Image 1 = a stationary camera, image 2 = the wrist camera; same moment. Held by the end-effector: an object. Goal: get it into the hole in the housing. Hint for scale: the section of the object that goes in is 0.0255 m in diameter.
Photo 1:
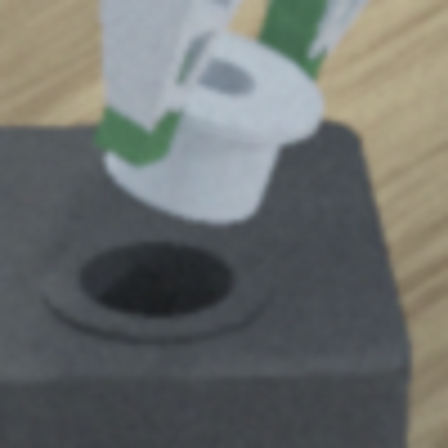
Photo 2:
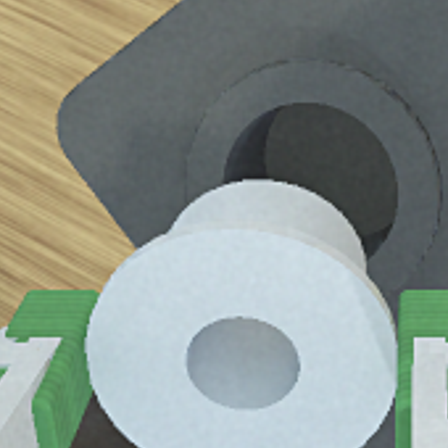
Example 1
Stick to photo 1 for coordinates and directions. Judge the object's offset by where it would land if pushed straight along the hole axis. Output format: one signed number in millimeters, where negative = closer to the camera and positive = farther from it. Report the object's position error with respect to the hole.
-3
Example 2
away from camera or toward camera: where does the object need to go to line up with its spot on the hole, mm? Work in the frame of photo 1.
away from camera, 3 mm
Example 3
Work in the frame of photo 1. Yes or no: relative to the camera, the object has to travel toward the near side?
No
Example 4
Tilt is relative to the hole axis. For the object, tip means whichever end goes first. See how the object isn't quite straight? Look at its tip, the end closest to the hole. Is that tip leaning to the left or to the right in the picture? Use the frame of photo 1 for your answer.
Left
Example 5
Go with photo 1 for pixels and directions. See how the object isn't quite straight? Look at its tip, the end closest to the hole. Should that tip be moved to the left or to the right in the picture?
Right
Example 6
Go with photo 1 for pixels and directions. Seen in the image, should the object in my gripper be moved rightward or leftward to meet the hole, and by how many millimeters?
Leftward, 4 mm
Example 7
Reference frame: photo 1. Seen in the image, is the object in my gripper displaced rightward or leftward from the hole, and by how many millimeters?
Rightward, 4 mm
